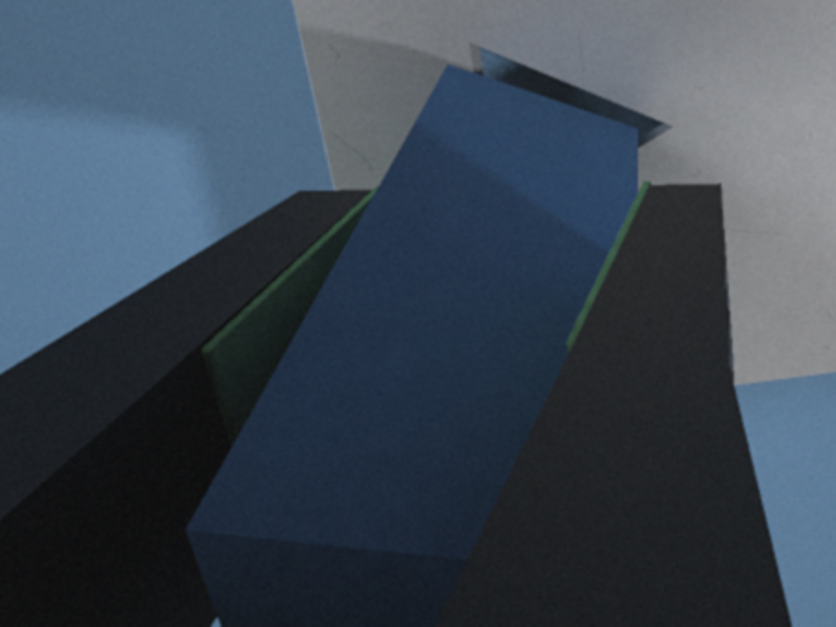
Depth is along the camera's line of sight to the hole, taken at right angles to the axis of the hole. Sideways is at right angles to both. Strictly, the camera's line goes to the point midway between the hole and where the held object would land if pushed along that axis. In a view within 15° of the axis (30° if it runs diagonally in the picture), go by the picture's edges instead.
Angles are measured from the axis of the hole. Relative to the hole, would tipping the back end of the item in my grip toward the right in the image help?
No
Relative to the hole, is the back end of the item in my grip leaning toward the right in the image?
Yes
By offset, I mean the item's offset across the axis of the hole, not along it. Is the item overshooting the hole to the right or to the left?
left
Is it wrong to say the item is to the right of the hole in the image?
Yes
